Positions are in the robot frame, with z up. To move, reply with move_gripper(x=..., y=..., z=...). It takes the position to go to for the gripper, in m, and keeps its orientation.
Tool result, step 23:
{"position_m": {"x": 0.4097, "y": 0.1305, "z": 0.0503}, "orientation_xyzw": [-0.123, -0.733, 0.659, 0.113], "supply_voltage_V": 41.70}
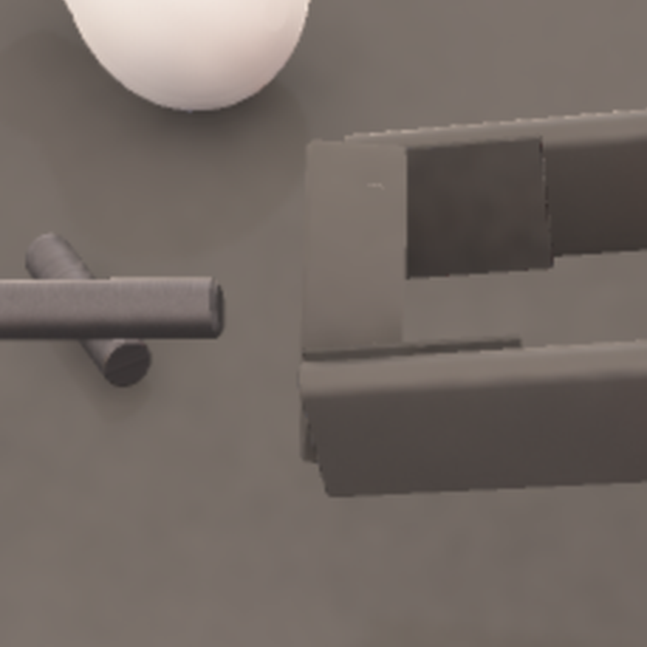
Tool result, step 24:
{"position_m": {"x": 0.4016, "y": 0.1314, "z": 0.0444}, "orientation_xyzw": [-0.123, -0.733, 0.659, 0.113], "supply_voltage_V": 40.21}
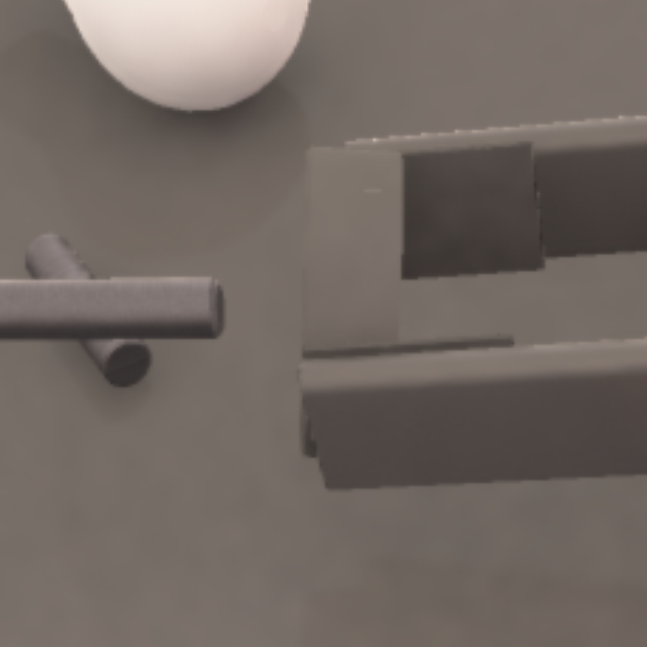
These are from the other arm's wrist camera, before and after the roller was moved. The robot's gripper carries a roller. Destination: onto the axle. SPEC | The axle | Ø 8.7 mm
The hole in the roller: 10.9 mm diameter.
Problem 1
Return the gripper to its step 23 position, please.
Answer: move_gripper(x=0.4097, y=0.1305, z=0.0503)
